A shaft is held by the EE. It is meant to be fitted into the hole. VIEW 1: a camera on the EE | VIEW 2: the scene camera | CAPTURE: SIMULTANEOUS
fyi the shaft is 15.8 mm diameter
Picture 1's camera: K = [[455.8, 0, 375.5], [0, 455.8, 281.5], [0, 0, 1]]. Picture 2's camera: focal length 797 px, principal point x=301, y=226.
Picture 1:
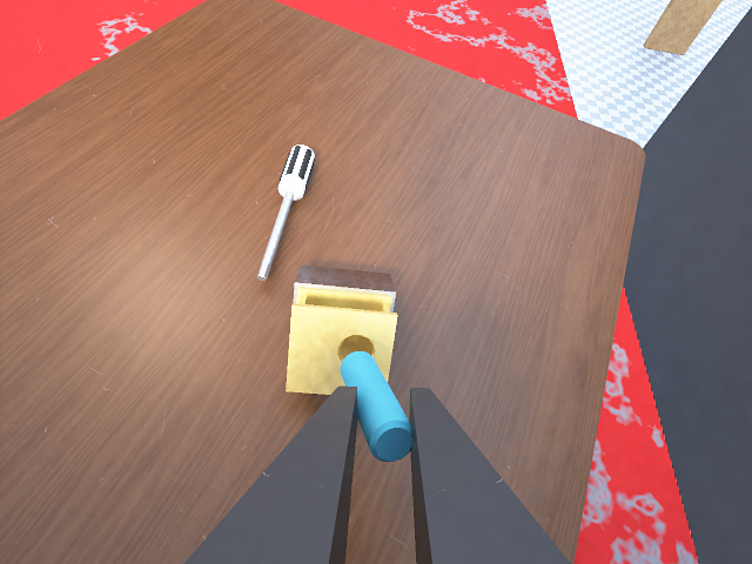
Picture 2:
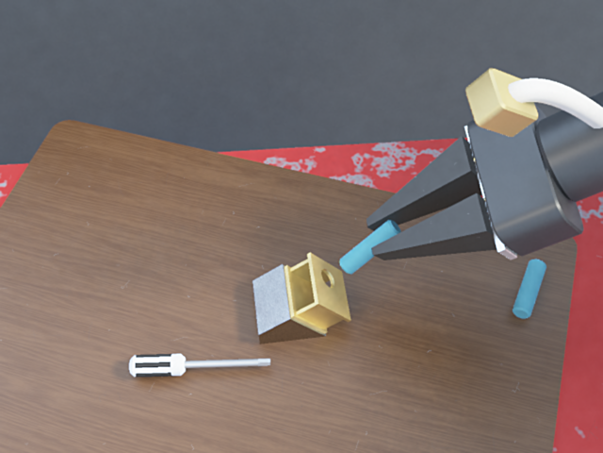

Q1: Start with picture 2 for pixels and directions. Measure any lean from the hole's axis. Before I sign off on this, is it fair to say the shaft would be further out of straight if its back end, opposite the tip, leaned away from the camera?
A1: Yes
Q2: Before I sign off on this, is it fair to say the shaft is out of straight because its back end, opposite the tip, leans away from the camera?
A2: Yes
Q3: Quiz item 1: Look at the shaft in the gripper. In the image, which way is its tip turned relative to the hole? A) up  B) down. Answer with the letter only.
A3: B
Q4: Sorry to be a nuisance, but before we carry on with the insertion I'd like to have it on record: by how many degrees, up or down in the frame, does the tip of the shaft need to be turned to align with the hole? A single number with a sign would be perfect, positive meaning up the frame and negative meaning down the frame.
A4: +10°
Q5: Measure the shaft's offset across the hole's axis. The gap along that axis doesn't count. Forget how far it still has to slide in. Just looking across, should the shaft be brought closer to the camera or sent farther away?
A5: farther away
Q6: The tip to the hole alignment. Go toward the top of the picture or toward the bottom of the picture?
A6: down
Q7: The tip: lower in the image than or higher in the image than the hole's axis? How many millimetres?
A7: higher, 1.4 mm
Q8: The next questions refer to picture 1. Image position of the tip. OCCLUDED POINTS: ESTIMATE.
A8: x=357, y=366
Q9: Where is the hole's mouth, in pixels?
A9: x=356, y=351
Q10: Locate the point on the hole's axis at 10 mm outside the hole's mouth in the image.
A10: x=356, y=361
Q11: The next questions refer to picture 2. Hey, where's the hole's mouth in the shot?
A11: x=327, y=278
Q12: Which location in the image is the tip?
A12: x=344, y=267
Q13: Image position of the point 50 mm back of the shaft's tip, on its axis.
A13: x=389, y=231
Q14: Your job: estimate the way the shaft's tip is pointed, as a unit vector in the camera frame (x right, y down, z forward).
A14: [-0.71, 0.60, 0.37]
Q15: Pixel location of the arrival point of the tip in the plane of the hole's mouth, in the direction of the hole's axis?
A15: x=325, y=277
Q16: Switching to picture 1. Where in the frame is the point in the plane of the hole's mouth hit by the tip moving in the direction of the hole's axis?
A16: x=356, y=345
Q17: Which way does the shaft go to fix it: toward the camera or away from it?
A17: Away from the camera, 3.1 mm.
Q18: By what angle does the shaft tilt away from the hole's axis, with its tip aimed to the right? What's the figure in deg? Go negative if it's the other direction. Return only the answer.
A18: -11
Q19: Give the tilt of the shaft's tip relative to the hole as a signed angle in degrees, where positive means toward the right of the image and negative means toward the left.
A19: -11°
